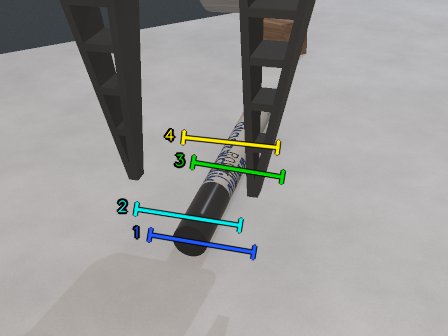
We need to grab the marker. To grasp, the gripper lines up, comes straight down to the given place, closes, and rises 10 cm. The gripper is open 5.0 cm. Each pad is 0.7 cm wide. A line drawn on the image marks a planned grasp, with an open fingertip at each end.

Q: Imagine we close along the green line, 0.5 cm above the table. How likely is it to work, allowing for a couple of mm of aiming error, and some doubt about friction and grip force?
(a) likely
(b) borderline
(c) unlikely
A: a
